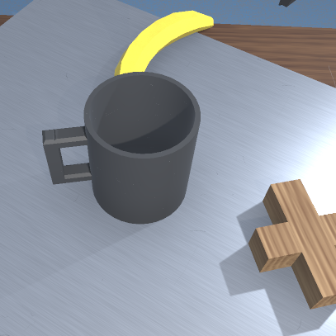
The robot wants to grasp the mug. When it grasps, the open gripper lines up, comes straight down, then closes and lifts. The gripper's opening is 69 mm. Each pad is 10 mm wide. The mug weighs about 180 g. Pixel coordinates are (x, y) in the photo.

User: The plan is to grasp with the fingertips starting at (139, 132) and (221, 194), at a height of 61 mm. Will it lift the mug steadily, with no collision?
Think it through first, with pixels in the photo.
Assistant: Way in: clear.
The fingers overlap it by 18 mm from their tips.
Width at the pads: 3 mm
Once gripped, the pads press on it head-on.
Weight: about 180 g
Center of mass: (132, 157), 38 mm horizontally from the middle of where it's gripped
The pads can hold that.
Answer: Yes
